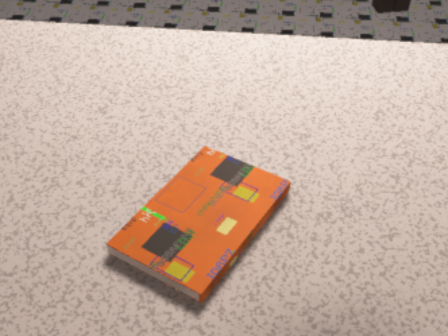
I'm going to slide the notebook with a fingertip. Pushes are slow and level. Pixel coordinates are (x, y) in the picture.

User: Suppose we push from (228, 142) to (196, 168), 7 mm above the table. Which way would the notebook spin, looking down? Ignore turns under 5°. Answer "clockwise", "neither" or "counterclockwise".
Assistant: counterclockwise
